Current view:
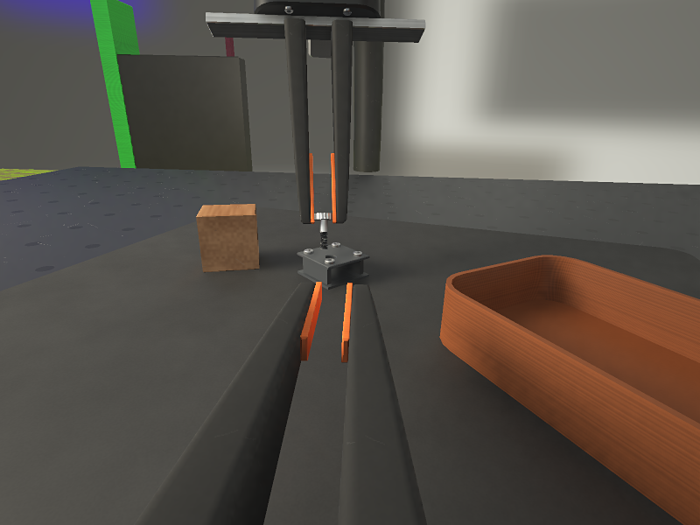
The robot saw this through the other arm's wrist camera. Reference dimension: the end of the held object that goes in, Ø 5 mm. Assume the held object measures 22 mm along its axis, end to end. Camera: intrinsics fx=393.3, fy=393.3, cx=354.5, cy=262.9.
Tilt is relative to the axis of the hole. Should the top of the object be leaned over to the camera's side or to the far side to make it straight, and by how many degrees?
To the camera's side, 20 degrees.
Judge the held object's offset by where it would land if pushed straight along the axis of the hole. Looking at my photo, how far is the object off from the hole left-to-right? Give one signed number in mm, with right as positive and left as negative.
-4.0 mm
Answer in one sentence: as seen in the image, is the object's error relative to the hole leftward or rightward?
Its error is leftward.
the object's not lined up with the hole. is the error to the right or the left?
to the left
